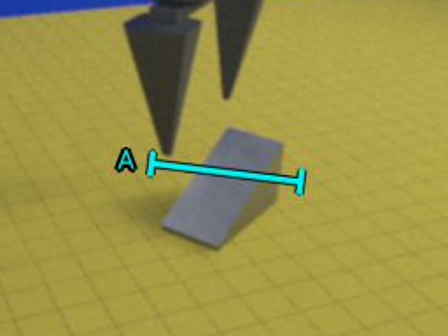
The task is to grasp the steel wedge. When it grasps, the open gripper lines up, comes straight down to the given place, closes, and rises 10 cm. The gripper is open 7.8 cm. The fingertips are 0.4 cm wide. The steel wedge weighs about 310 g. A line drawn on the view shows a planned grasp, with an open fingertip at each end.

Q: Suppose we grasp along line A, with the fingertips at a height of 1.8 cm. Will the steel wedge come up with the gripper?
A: Yes.
